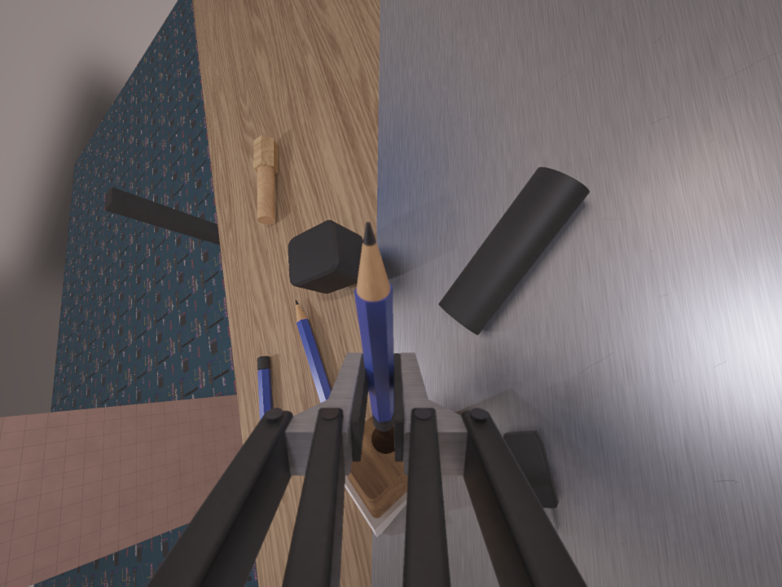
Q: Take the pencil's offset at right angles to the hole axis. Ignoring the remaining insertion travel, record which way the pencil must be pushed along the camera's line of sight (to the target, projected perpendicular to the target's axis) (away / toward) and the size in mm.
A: Toward, 5 mm
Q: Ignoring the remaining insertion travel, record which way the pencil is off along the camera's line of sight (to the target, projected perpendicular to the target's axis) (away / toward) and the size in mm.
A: Away, 5 mm
